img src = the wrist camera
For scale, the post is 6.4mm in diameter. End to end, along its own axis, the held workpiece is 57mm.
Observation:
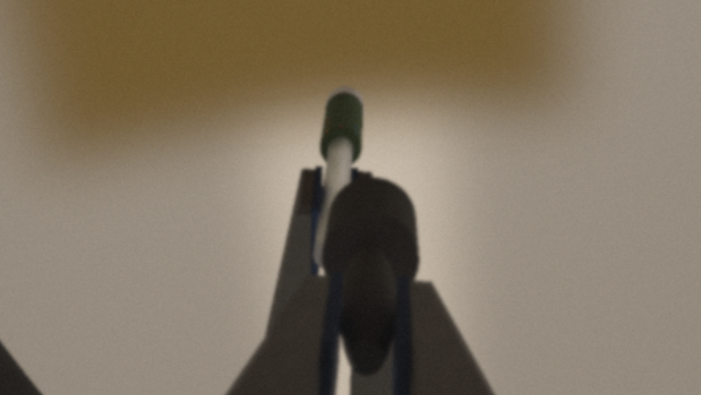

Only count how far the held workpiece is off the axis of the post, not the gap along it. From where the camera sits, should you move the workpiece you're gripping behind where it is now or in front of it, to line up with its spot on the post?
Behind
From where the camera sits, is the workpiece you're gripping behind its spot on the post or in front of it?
In front
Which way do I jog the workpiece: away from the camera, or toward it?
away
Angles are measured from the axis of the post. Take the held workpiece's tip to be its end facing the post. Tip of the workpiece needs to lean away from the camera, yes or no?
No
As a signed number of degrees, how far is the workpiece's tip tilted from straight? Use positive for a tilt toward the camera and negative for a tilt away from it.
-2°
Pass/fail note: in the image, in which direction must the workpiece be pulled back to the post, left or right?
Left
